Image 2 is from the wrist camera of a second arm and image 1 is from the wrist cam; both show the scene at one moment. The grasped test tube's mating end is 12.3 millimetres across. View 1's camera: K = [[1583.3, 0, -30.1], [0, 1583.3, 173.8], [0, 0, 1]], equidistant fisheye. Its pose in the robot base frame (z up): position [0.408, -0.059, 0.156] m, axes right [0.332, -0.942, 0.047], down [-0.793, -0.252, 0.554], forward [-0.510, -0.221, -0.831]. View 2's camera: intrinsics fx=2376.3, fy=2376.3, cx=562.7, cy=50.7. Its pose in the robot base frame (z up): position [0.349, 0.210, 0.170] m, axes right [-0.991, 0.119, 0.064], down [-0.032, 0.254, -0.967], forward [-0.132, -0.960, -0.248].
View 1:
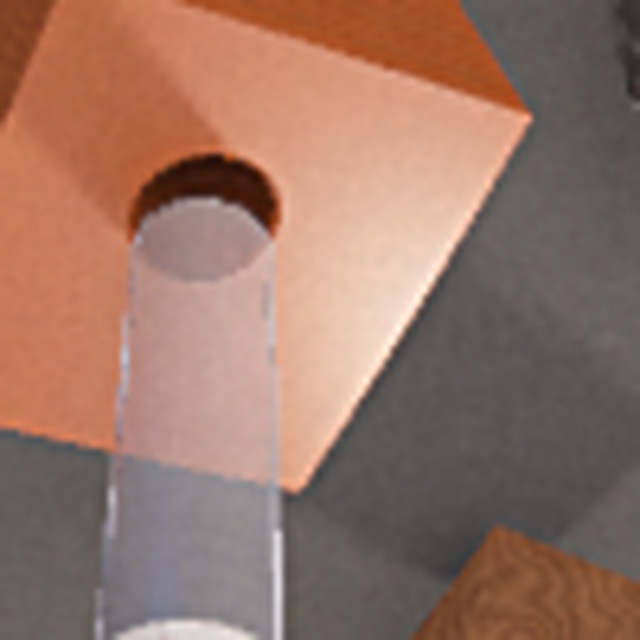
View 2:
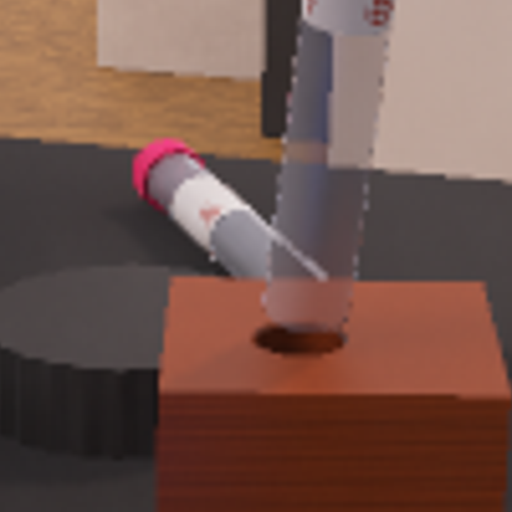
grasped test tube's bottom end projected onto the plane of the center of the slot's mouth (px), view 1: (195, 224)
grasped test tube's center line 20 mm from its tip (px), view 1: (197, 408)
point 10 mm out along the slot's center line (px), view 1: (224, 288)
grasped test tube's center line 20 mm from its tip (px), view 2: (323, 189)
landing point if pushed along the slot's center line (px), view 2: (305, 339)
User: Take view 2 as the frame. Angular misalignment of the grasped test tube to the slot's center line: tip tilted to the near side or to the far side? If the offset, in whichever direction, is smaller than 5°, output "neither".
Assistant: far side
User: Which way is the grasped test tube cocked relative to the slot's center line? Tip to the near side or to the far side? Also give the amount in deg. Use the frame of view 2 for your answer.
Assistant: 9° to the far side
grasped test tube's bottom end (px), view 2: (306, 313)
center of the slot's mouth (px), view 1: (204, 219)
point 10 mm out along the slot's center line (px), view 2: (302, 271)
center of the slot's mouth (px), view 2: (299, 337)
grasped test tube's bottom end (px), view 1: (202, 250)
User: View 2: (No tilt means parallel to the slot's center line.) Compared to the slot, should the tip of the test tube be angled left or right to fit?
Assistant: Right.
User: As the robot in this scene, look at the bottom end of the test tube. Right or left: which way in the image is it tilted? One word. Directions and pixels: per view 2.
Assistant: left
